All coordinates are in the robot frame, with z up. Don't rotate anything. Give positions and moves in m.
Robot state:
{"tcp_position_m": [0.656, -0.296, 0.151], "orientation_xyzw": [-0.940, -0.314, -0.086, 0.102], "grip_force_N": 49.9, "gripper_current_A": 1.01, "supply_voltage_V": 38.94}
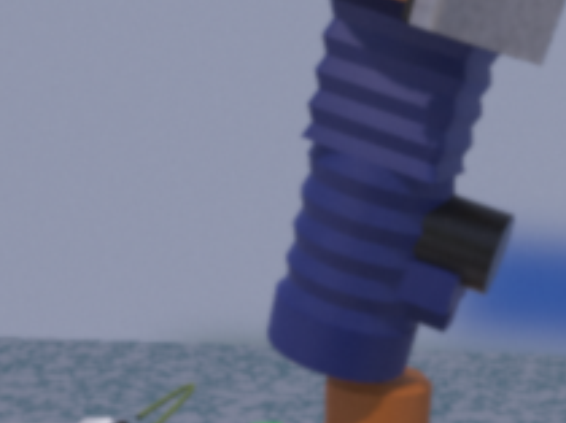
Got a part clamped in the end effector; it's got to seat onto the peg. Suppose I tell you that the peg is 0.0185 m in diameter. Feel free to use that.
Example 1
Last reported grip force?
49.9 N
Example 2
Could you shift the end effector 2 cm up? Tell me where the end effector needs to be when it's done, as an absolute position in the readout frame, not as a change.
[0.656, -0.296, 0.171]
